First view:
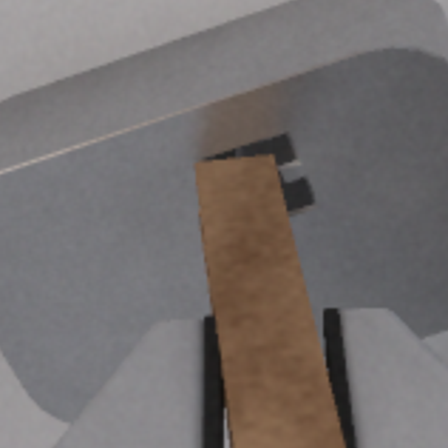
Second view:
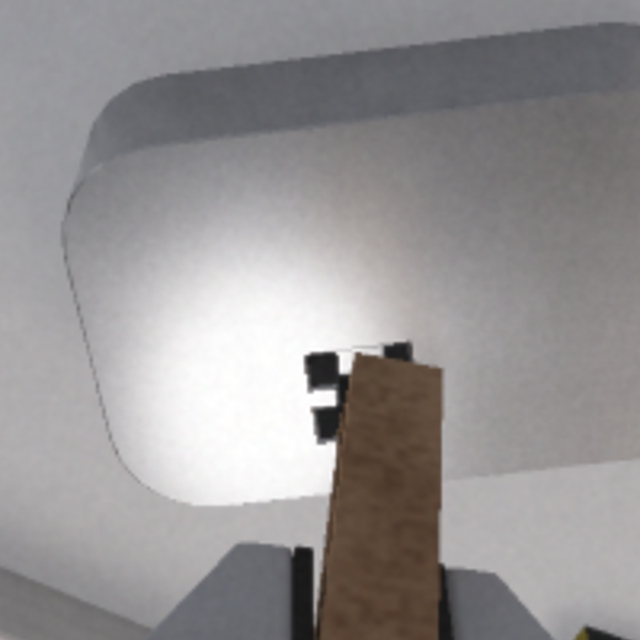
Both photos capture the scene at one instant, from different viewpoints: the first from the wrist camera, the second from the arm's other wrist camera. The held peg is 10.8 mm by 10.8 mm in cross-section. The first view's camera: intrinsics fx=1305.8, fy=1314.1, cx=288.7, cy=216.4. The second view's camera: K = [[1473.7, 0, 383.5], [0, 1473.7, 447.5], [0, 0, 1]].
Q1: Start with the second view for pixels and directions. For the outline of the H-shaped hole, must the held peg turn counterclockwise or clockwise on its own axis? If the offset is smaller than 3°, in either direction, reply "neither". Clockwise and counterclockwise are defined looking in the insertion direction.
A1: counterclockwise
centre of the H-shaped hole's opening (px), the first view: x=259, y=184
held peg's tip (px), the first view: x=236, y=192
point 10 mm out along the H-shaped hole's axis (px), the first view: x=261, y=225
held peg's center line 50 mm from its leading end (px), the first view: x=281, y=433
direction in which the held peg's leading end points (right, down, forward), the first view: [-0.13, -0.52, 0.84]
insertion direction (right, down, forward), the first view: [-0.05, -0.55, 0.83]
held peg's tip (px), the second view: x=390, y=397
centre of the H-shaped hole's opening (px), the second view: x=362, y=394
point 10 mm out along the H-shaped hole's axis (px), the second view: x=365, y=439
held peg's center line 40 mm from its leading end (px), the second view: x=374, y=614
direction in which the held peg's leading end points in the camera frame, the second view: [0.04, -0.57, 0.82]
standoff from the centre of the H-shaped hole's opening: 1 mm
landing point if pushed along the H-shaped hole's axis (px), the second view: x=390, y=393
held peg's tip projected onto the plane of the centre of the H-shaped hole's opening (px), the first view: x=236, y=189
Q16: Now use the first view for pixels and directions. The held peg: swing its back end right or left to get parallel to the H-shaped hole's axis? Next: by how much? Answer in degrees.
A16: left, 5°
